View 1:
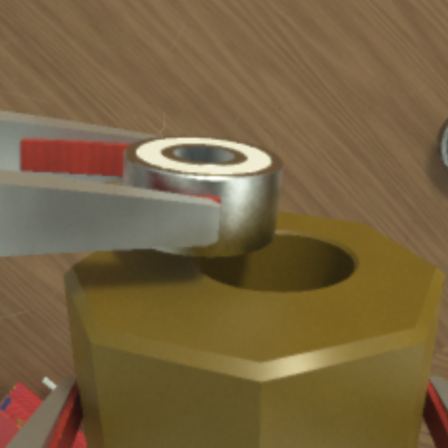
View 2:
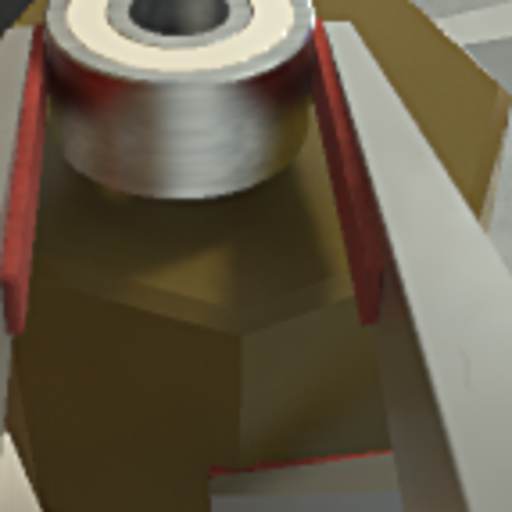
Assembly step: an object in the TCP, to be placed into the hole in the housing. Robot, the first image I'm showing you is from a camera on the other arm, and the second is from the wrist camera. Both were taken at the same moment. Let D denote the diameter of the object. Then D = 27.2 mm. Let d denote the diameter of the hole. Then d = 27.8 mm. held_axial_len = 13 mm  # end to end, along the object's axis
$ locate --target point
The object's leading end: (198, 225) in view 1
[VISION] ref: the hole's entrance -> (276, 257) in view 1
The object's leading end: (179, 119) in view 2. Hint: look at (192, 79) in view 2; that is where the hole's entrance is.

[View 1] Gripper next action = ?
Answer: Swing the object's rear end 5° left, pivoting on its leading end. Shift the object 14 mm right and 2 mm towards the camera. Then guide it straight in.
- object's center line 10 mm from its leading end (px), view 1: (202, 171)
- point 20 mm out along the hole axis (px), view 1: (279, 147)
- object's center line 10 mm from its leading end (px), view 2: (179, 37)
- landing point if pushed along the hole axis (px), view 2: (181, 158)
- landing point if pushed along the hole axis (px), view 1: (199, 254)
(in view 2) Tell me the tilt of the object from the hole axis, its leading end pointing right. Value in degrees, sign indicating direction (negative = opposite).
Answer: -1
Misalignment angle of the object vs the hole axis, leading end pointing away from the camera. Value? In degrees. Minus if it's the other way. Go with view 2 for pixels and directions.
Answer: -5
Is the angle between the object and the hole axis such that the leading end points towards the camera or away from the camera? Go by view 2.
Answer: towards
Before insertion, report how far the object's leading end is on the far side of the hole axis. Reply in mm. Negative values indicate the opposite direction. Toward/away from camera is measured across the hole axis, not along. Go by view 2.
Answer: -14
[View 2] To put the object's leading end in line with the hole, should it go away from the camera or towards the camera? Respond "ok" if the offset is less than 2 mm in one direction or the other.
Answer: away
